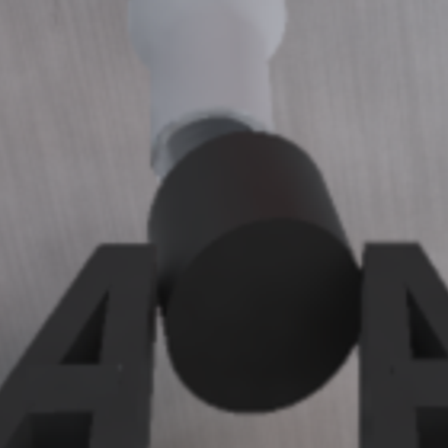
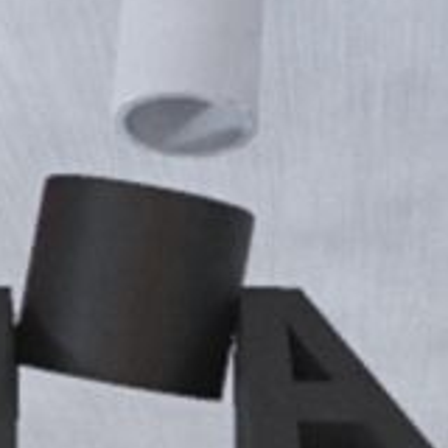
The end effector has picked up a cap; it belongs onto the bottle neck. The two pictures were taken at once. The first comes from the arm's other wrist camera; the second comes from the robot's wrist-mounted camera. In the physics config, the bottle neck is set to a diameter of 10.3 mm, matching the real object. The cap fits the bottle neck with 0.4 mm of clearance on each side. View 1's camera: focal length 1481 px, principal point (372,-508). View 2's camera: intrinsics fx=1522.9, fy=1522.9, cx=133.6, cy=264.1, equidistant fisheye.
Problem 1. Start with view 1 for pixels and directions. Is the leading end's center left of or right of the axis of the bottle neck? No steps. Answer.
Right
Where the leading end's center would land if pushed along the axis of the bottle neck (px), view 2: (157,120)
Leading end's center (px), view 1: (238,217)
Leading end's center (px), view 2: (150,194)
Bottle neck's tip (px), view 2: (183,126)
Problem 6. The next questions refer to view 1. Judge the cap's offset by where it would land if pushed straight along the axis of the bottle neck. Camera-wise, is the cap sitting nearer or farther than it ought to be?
farther
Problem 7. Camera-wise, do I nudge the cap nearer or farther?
nearer
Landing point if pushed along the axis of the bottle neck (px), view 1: (235,159)
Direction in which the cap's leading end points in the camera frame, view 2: [0.18, -0.98, 0.05]
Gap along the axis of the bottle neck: 5.7 mm
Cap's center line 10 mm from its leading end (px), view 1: (260,292)
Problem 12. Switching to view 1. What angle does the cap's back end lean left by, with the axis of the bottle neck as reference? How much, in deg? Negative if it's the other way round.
-7.0
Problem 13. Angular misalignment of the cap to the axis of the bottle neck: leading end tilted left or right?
Left
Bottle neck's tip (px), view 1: (212,155)
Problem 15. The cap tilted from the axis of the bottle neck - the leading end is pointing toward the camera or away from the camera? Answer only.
Away
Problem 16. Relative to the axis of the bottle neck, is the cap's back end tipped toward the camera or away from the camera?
Toward
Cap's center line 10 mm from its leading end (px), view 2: (123,340)
